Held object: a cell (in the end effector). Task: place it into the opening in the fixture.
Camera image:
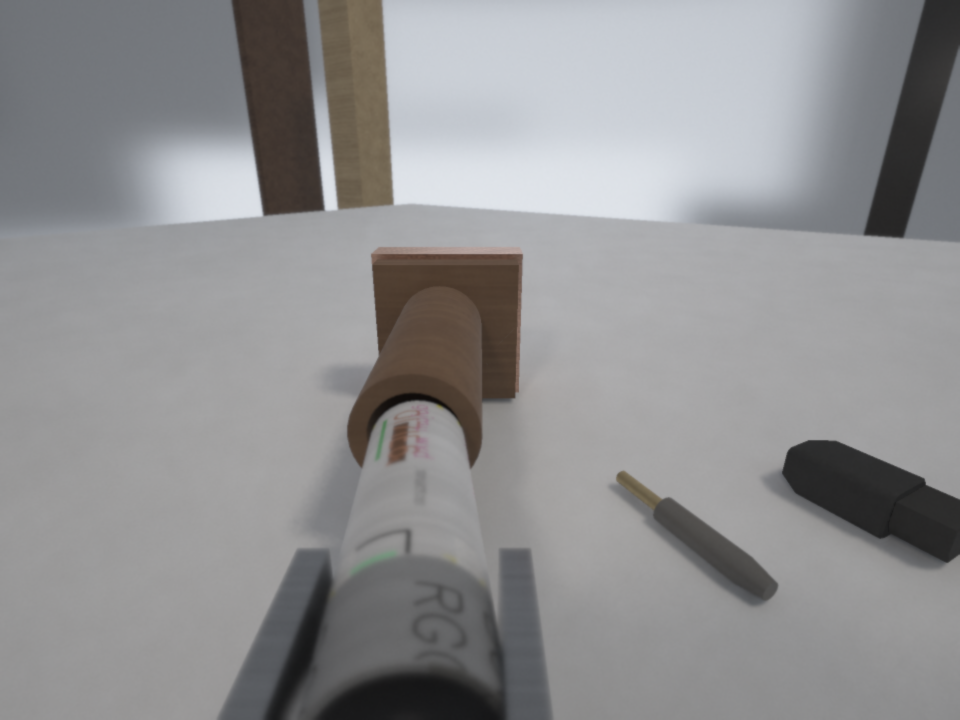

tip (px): (417, 444)
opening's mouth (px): (414, 436)
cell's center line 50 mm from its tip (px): (411, 603)
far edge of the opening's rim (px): (405, 476)
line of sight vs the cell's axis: 24°
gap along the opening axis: 4.5 mm
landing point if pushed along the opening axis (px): (419, 434)

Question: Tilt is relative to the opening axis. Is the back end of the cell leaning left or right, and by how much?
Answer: Right, 4°

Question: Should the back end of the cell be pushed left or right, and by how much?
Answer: Left, 4°

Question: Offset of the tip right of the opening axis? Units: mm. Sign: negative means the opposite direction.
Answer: 1.1

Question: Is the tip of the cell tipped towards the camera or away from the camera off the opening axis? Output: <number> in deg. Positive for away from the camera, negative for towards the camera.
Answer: 7

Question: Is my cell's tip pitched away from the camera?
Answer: Yes.

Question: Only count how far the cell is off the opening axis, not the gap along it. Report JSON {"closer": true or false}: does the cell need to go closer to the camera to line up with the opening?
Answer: {"closer": false}

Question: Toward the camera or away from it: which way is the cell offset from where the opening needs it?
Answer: Toward
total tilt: 8°
